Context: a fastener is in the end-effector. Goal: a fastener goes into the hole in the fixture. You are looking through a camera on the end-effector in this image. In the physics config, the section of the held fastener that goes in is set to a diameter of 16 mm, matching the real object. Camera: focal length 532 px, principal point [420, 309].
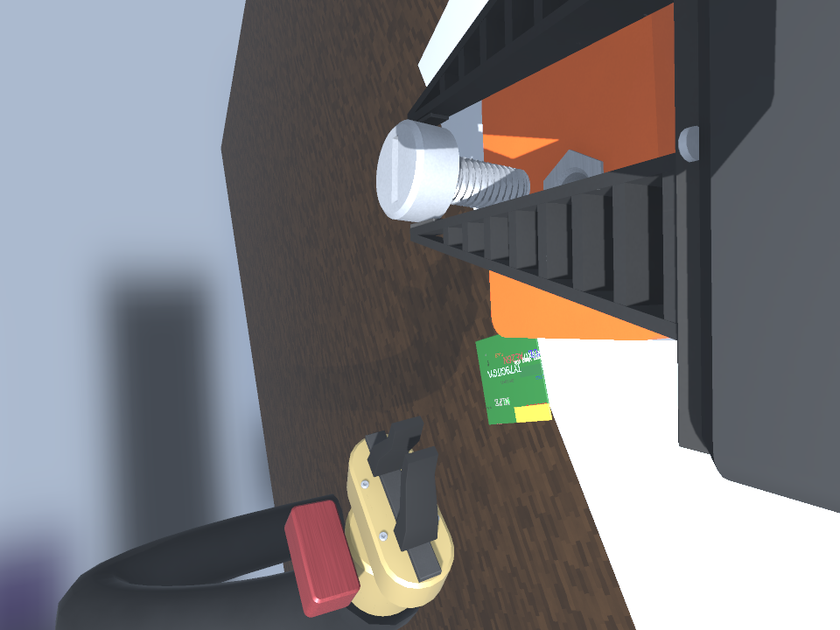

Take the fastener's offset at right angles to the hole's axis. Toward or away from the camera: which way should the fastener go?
Toward the camera

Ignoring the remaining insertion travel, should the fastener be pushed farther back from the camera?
No.

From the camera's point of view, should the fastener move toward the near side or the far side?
Toward the near side.

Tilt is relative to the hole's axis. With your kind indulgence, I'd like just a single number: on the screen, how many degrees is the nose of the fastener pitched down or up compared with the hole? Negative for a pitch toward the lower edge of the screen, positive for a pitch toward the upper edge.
-4°

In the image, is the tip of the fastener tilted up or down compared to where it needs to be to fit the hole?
down

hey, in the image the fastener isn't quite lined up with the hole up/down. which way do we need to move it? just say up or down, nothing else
up
